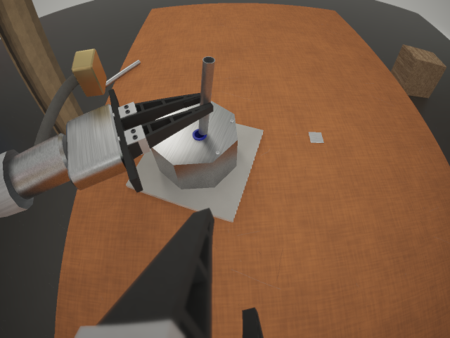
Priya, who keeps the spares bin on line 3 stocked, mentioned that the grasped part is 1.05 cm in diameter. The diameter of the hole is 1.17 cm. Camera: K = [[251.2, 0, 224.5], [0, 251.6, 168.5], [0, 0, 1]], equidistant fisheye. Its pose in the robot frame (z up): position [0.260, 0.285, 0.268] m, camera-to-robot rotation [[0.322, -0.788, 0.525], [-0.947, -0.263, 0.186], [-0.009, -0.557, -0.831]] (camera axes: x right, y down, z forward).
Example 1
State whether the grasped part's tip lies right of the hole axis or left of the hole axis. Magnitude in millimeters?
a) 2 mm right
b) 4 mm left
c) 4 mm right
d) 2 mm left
c

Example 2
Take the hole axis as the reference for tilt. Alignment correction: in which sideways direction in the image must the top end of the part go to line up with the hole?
Left

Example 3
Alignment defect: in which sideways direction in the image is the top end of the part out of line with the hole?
Right

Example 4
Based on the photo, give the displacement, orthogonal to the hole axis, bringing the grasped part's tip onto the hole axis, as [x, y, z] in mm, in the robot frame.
[-3.4, 3.2, 0.0]

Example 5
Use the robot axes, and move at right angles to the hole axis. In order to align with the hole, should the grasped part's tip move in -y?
No

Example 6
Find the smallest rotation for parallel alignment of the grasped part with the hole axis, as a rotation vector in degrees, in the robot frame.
[-8, 1, 0]

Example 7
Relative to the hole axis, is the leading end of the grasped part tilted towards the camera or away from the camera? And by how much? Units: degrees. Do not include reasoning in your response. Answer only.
4 degrees away

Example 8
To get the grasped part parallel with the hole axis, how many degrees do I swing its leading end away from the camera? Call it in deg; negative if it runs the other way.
-4

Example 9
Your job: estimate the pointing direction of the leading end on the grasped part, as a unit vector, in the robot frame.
[0.02, 0.14, -0.99]
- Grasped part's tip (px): (203, 131)
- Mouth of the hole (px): (199, 134)
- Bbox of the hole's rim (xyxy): [194, 130, 204, 137]
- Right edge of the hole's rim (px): (204, 133)
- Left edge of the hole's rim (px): (194, 134)
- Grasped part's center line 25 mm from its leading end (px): (204, 116)
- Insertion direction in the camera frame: [0.01, 0.56, 0.83]
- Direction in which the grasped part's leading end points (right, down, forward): [-0.11, 0.50, 0.86]
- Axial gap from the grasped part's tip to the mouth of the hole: 2 mm
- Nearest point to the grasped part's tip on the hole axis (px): (199, 133)
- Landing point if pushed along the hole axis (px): (203, 132)
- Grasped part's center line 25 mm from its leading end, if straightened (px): (201, 115)
